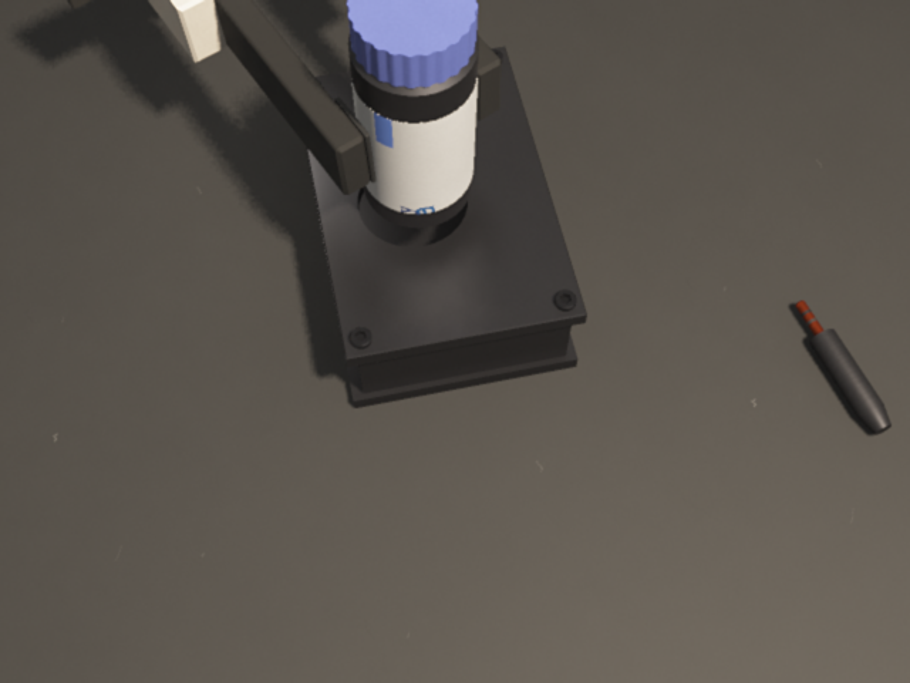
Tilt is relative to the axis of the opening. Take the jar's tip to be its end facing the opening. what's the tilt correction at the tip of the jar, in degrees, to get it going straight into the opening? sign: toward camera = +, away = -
+3.1°

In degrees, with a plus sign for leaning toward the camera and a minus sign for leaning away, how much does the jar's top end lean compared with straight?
+3.1°

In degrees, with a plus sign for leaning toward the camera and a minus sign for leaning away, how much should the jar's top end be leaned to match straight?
-3.1°

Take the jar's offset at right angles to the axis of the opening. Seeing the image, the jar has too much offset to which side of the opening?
The right
